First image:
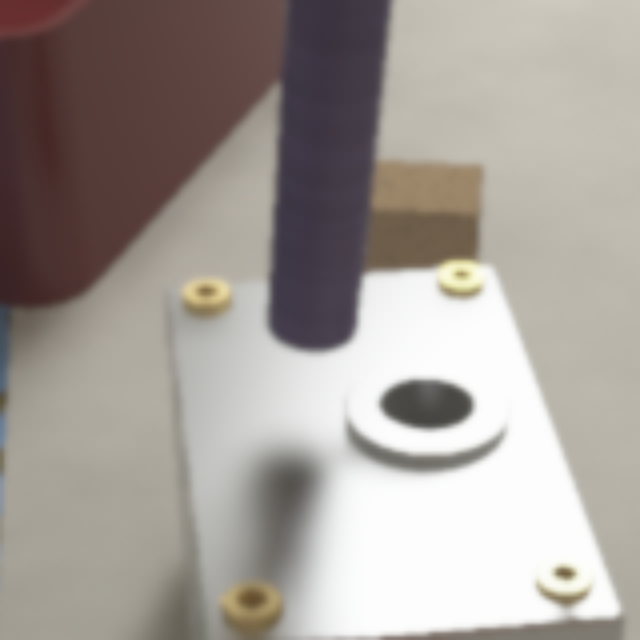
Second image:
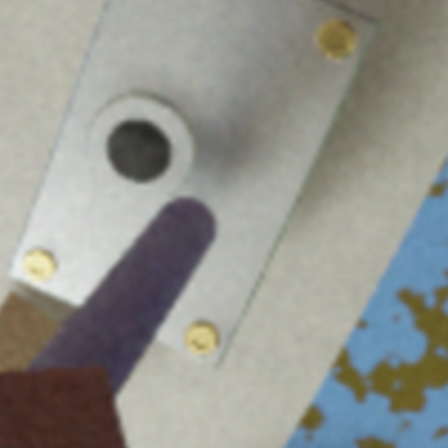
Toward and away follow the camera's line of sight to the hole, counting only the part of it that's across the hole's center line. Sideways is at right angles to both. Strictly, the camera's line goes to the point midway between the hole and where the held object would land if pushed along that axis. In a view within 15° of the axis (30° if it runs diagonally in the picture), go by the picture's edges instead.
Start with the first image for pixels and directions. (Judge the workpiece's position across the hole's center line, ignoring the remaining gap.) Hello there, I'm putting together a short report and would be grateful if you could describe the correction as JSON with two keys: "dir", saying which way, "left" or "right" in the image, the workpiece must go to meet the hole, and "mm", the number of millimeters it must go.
{"dir": "right", "mm": 13.7}

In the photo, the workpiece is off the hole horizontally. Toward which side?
The left side

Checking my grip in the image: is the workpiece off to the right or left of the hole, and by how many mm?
Left, 13.7 mm

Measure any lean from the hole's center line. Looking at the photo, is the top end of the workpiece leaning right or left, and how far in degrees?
Right, 4.4°

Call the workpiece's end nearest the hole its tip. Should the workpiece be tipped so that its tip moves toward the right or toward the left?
Its tip should move toward the right.

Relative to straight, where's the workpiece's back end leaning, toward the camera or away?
It's leaning toward the camera.

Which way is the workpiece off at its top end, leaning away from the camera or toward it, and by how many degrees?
Toward the camera, 5.6°

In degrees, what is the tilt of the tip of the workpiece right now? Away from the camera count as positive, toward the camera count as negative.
+5.6°

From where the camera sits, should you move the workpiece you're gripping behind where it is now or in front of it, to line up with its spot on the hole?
In front
